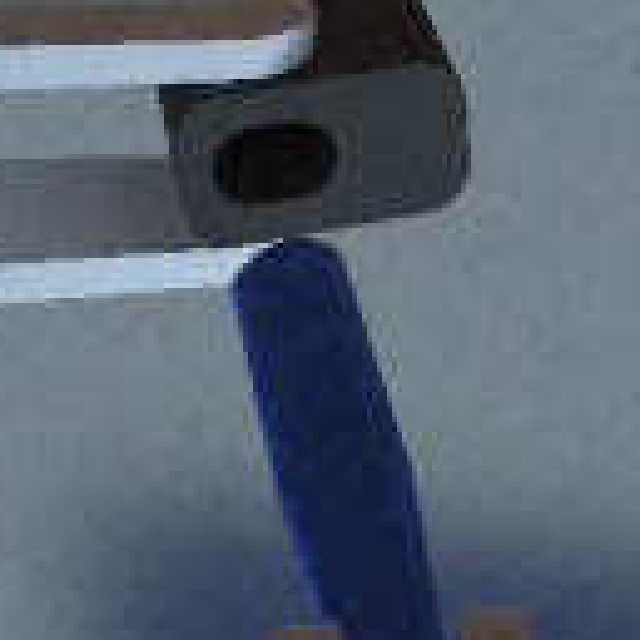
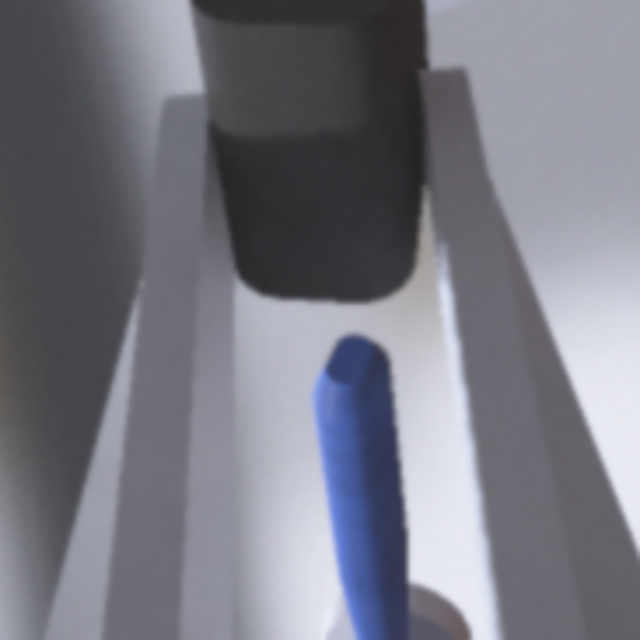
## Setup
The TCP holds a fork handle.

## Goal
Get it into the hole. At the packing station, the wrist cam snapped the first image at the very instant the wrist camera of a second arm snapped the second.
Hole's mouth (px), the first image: (275, 163)
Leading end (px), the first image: (283, 261)
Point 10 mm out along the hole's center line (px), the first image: (288, 208)
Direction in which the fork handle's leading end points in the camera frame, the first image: [-0.21, -0.52, 0.83]
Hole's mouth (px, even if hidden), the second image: (335, 221)
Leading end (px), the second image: (349, 358)
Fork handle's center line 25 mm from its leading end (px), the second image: (365, 487)
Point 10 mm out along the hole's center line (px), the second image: (341, 281)
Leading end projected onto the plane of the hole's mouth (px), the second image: (335, 235)
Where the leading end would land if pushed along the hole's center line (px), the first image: (256, 164)
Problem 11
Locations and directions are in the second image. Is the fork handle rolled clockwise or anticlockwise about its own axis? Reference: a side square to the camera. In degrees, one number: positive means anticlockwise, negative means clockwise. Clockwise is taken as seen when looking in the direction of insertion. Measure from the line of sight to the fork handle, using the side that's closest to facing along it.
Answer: 27.7
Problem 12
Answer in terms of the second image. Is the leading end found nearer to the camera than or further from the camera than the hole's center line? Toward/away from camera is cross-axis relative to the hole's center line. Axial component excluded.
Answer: Nearer
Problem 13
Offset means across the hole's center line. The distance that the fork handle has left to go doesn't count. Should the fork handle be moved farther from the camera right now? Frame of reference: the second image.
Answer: Yes
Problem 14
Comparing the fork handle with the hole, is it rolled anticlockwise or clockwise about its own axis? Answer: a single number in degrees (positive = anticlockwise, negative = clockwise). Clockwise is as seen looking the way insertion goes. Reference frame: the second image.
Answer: 14.2
